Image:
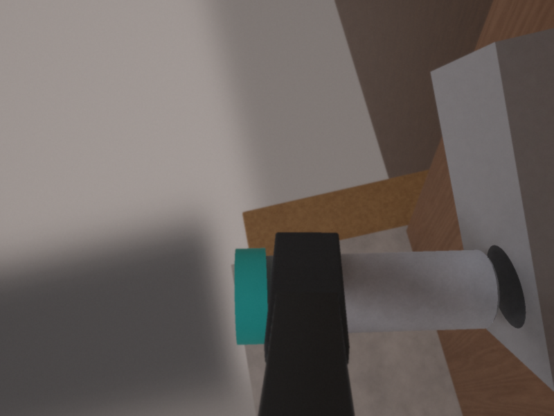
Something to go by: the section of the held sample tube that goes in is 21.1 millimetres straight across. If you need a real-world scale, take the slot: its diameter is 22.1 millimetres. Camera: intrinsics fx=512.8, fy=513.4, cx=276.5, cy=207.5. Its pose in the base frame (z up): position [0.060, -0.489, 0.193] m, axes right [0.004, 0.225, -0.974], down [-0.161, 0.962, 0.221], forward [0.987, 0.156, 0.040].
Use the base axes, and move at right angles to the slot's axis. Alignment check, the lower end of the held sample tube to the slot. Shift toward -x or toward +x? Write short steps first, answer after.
Move toward the bottom of the picture ≈ 0.6 mm, along [-0.38, 0.92, 0.00]
Move away from the viewer ≈ -4.5 mm, along [0.92, 0.38, 0.00]
x: 0.6 × -0.38 + -4.5 × 0.92 = -4.4 mm
Final answer: -x
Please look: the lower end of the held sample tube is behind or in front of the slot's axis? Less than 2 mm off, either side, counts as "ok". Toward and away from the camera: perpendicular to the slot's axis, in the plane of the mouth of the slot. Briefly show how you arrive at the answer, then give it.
Tip at (483, 288), slot at (504, 286)
Gap along the axis ≈ 4.2 mm
Pushed straight in, it lands at (498, 285)
Its miss has a component of 5.8 px away from the viewer
Scale that way ≈ 1.28 px/mm
Offset = 5.8 / 1.28 = 4.5 mm
Final answer: Behind
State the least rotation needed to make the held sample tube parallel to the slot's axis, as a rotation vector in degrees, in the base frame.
[-12, 3, 0]
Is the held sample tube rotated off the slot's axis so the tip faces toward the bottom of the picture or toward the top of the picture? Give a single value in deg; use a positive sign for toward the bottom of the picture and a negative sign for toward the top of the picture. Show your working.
Tip at (483, 288)
50 mm back along its center line: (300, 294)
If it were straight, that would be at (303, 327)
The difference has a component of 32.7 px toward the top of the picture
At about 3.75 px/mm, that's 32.7 / 3.75 = 8.7 mm
Its rear end leans asin(8.7 / 50) = 10° that way, so its tip points toward the bottom of the picture
Final answer: 10
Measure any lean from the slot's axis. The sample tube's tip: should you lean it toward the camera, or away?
toward
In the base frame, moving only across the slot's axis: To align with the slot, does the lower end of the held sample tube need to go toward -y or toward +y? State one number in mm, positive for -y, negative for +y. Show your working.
Move toward the bottom of the picture ≈ 0.6 mm, along [-0.38, 0.92, 0.00]
Move away from the viewer ≈ -4.5 mm, along [0.92, 0.38, 0.00]
y: 0.6 × 0.92 + -4.5 × 0.38 = -1.2 mm
Final answer: 1.2
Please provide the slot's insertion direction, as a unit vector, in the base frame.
[0.00, 0.00, -1.00]
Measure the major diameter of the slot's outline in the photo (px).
87 px
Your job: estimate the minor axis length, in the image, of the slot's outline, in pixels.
29 px
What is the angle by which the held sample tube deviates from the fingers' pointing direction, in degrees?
84°
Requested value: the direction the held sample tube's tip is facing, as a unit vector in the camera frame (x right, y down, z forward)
[1.00, -0.02, 0.04]
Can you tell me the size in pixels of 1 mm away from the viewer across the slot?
1.3
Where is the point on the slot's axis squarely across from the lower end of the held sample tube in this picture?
(489, 289)
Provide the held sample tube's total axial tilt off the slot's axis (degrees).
12°
